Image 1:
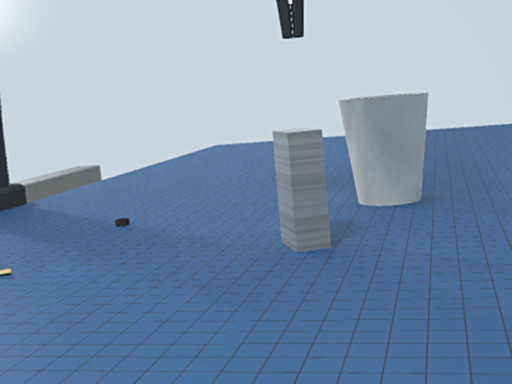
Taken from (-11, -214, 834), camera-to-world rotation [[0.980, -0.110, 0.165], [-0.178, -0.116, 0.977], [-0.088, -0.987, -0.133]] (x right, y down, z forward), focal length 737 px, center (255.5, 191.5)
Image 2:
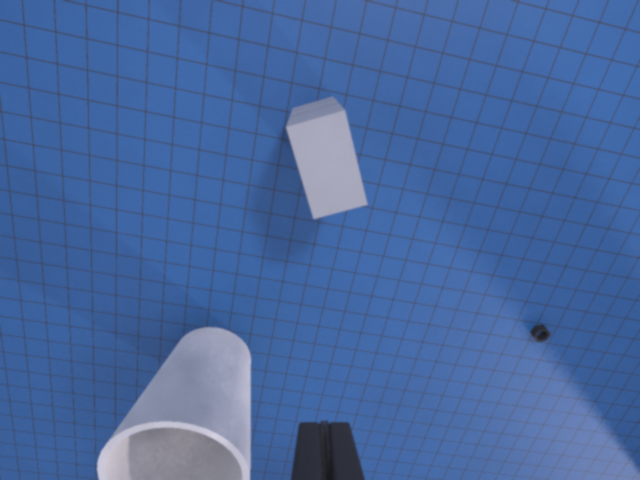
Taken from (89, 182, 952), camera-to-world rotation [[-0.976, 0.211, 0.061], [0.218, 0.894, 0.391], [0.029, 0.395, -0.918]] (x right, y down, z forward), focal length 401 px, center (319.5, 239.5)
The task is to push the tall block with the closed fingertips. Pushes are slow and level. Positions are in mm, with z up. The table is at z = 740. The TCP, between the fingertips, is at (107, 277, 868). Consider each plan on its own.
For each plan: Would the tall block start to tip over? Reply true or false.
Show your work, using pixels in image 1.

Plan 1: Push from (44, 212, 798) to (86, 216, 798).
Center of mass: (300, 187)
Path: (224, 158) to (293, 150)
The push is 58 mm up, and the edge of the base is 10 mm past the center of mass.
Tipping takes table friction over about 0.2, and most tables have more.
Answer: true

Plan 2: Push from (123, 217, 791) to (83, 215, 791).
Center of mass: (300, 187)
Path: (352, 154) to (289, 161)
The push is 51 mm up, and the edge of the base is 10 mm past the center of mass.
Tipping takes table friction over about 0.2, and most tables have more.
Answer: true
